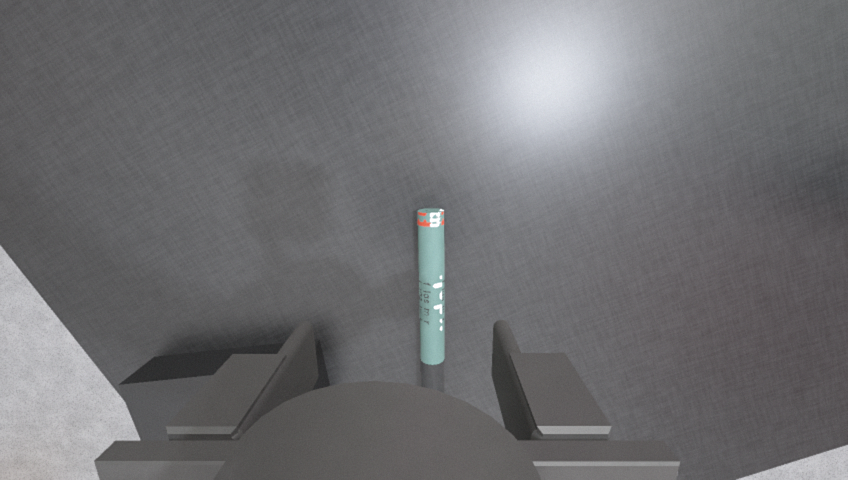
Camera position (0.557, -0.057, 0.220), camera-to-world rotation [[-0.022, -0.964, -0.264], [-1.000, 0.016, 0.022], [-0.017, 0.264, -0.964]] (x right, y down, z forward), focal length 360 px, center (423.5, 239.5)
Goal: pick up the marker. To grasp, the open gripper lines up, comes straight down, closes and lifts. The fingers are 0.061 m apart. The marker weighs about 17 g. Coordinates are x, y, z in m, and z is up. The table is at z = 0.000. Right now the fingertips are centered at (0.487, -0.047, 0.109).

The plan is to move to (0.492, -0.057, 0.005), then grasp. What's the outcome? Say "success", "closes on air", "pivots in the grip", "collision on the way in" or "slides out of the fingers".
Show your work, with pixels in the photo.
Open fingertips: (382, 249) and (480, 248)
Their height above the table: 0.005 m
Way in: clear.
The fingers overlap it by 0.011 m from their tips.
Width at the pads: 0.015 m
Once gripped, the pads press on it head-on.
Weight: about 17 g
Center of mass: (432, 317), 0.046 m horizontally from the middle of where it's gripped
The pads can hold that.
Answer: success

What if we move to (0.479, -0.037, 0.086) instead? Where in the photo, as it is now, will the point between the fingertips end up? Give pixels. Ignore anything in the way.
(385, 336)

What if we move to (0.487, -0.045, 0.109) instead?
(398, 349)

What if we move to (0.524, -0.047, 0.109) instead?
(399, 248)

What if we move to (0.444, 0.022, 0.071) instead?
(272, 385)
